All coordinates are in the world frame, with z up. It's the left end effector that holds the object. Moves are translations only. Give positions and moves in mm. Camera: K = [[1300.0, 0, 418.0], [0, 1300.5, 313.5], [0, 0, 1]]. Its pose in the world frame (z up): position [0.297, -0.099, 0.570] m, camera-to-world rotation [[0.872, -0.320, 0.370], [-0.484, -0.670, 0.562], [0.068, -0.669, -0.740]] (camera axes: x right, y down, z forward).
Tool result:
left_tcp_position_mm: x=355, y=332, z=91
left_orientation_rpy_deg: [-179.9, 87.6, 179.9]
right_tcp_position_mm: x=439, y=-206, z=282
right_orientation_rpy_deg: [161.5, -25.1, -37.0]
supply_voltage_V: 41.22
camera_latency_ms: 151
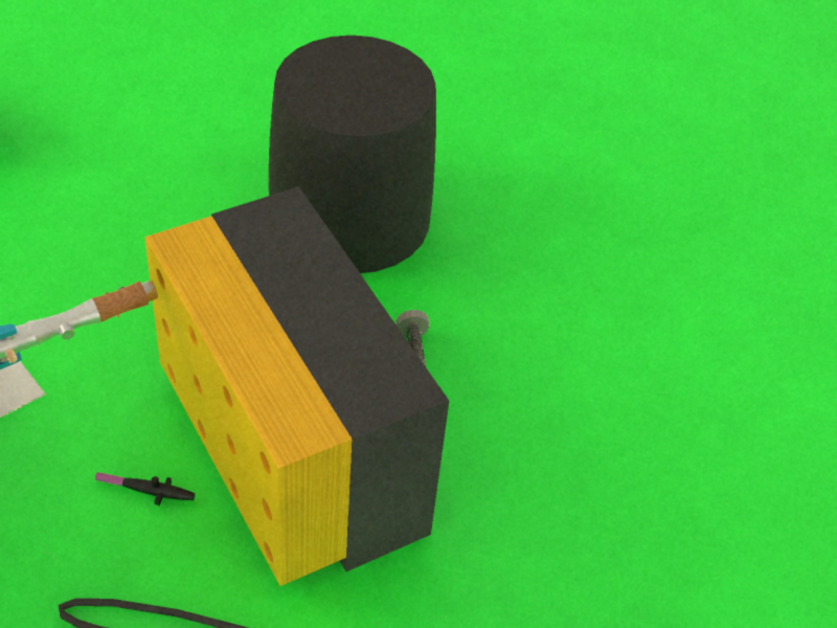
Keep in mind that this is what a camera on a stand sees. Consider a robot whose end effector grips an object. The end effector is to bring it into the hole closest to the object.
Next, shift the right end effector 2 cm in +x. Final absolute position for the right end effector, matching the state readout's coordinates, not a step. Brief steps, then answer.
Now at x=439, y=-206, z=282
Move by x=20, y=0, z=0
x: 439 + 20 = 459
y: -206 + 0 = -206
z: 282 + 0 = 282
So: x=459, y=-206, z=282
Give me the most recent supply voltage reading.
41.22 V
